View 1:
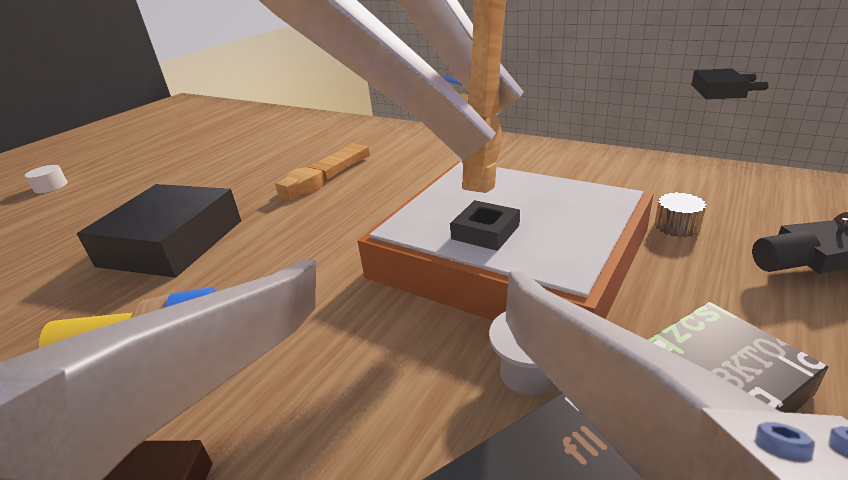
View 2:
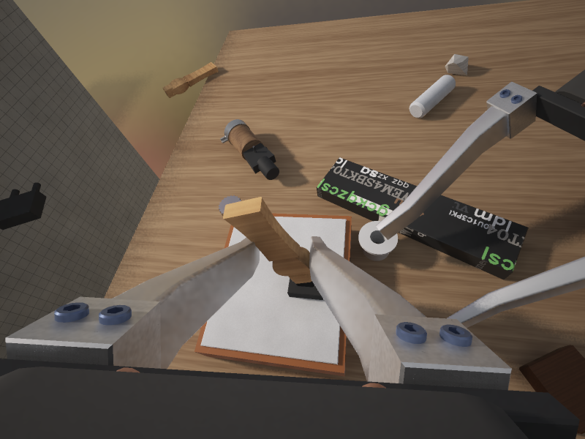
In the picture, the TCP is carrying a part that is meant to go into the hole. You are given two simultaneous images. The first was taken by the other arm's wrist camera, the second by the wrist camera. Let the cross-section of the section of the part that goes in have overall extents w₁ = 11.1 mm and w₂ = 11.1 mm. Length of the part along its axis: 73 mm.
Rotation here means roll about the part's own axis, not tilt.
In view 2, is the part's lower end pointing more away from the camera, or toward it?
Away
